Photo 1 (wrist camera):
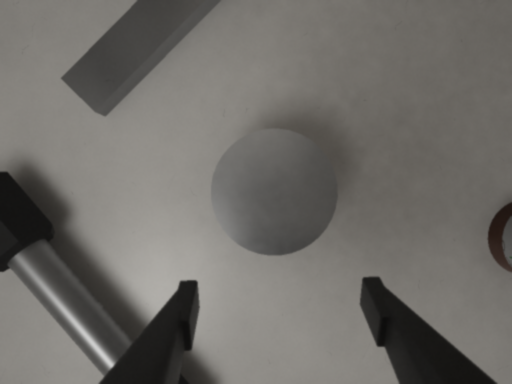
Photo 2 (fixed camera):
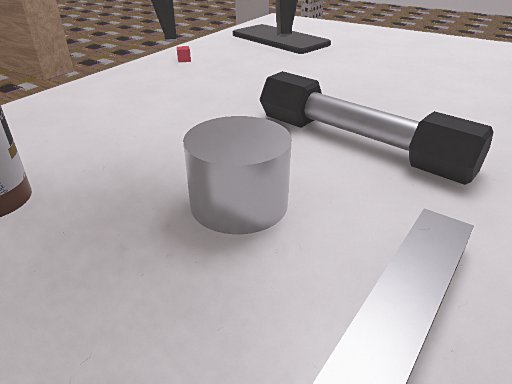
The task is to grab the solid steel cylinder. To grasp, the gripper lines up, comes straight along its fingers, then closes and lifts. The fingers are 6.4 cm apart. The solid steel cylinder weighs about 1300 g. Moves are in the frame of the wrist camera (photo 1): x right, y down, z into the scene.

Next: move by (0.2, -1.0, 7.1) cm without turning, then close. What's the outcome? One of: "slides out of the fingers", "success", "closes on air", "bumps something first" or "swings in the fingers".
slides out of the fingers

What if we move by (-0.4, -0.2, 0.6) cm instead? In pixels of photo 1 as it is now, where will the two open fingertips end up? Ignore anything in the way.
(190, 286) and (346, 283)

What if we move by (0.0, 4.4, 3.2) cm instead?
(208, 367) and (342, 365)

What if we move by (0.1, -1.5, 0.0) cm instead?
(200, 255) and (362, 252)

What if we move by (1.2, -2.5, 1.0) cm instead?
(230, 229) and (381, 226)

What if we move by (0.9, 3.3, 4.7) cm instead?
(229, 334) and (353, 331)

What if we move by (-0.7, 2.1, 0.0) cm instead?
(182, 346) and (343, 343)

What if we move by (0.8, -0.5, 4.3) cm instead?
(227, 261) and (353, 258)
